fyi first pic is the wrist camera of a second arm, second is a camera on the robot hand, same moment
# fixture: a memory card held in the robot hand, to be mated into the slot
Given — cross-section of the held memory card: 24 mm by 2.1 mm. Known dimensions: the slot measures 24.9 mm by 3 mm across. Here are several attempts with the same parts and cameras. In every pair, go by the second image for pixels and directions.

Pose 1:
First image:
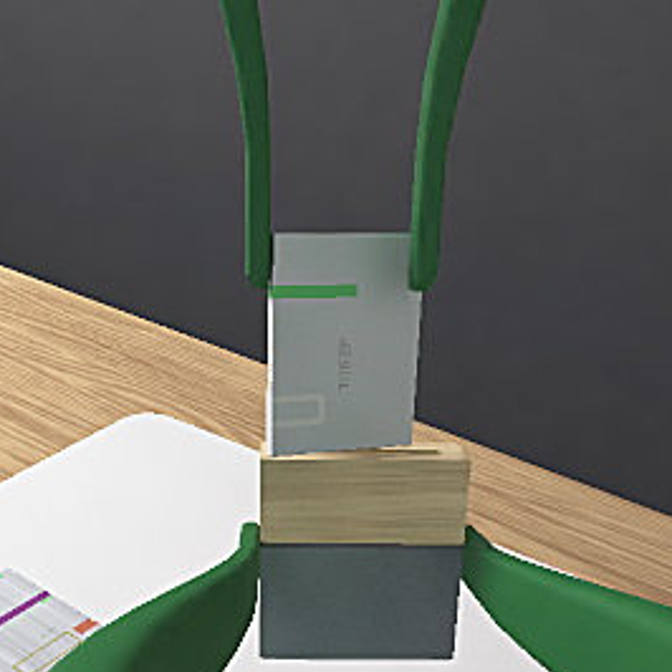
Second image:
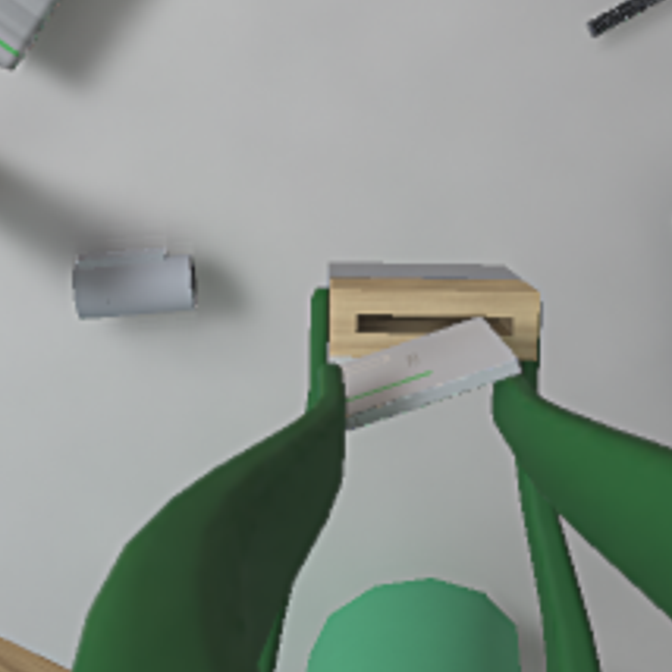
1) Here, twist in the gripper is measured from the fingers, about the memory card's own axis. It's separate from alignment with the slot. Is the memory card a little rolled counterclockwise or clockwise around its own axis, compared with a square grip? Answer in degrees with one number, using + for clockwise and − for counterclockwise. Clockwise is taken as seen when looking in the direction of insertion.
-20
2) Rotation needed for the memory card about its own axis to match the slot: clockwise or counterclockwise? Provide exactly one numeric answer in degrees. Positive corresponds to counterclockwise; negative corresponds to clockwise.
-20
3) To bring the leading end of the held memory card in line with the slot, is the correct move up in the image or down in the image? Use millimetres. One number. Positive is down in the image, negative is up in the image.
-3
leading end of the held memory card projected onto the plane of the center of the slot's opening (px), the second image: (409, 345)
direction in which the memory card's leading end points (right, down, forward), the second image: [0.02, -0.22, 0.98]
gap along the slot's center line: 1 mm

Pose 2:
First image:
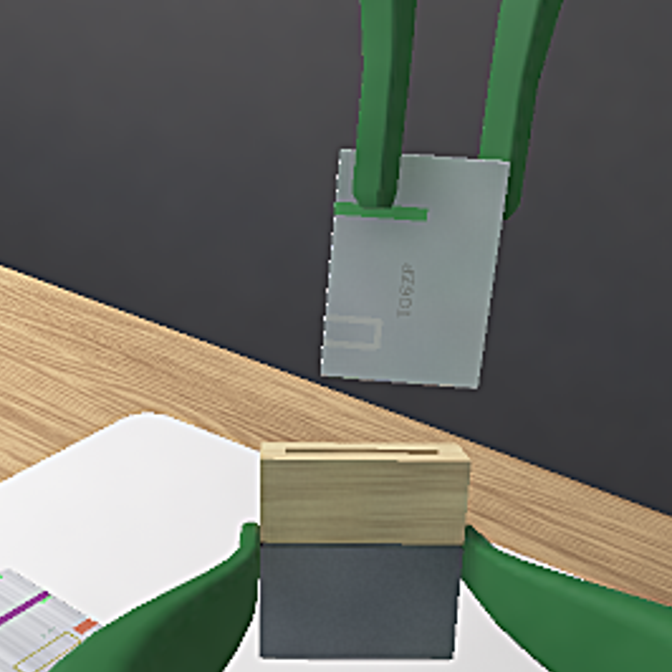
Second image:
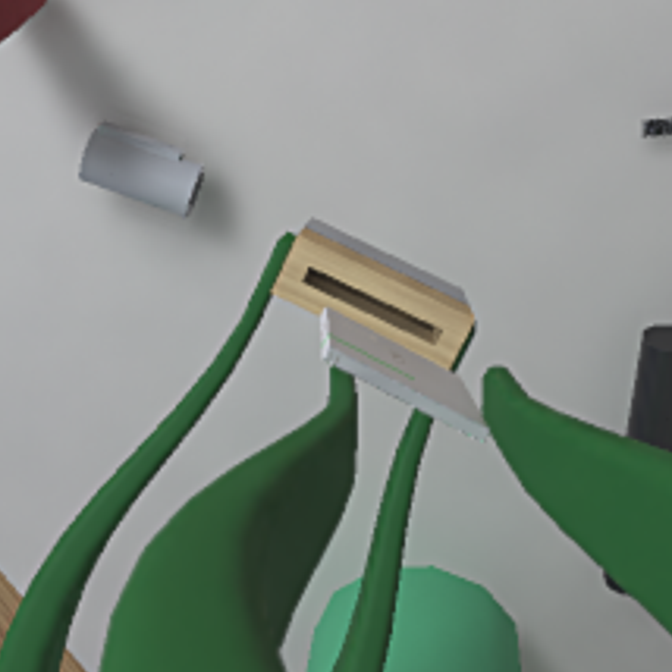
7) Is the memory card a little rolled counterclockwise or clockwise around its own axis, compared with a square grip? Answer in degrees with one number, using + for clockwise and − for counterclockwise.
27
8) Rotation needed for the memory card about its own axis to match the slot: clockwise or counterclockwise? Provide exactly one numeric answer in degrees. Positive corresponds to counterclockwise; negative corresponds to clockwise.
3
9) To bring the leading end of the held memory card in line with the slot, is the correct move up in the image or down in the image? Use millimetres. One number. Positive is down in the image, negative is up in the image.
-5
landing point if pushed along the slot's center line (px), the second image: (389, 332)
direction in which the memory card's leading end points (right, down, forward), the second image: [0.02, -0.22, 0.98]
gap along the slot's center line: 12 mm

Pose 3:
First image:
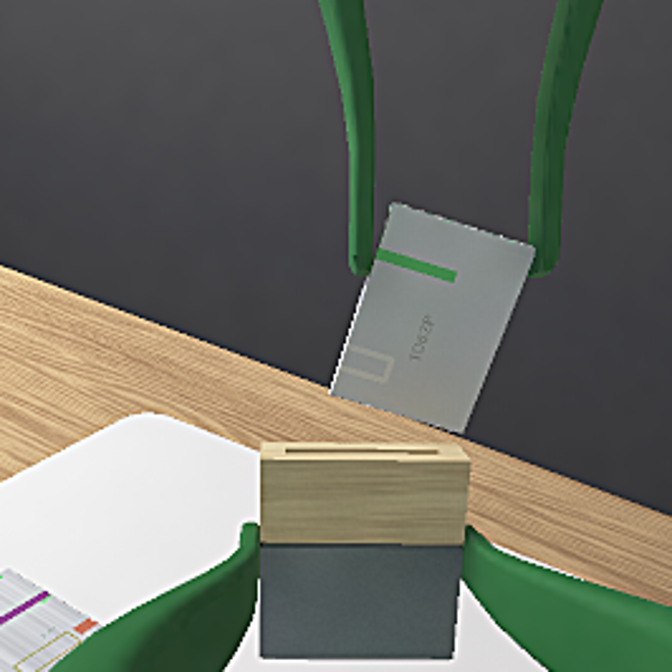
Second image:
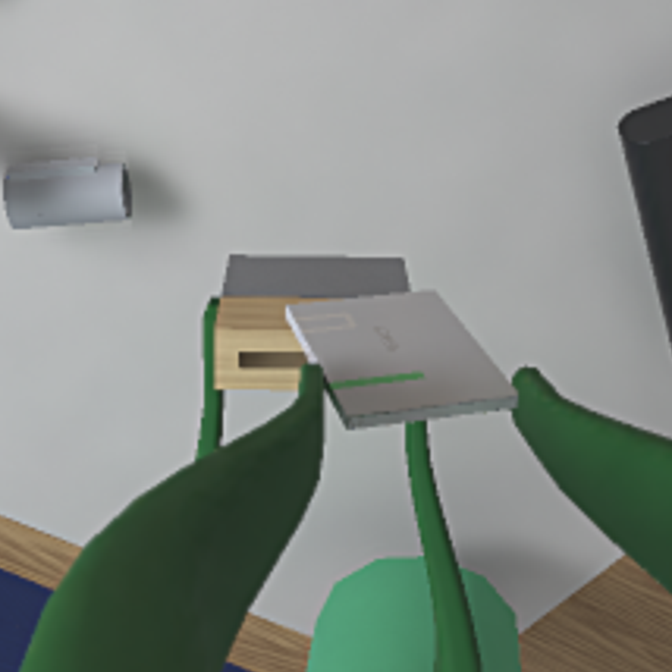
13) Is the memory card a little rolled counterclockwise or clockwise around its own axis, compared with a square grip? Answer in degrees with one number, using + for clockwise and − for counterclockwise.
1
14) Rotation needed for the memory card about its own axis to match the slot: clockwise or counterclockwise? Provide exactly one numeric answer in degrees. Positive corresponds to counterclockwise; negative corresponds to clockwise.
0
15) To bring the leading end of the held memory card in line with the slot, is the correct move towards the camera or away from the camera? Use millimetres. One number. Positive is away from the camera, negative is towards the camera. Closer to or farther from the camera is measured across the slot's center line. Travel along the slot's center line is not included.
11
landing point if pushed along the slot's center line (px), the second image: (360, 293)
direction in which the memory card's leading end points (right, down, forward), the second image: [-0.25, -0.50, 0.83]
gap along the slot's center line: 4 mm
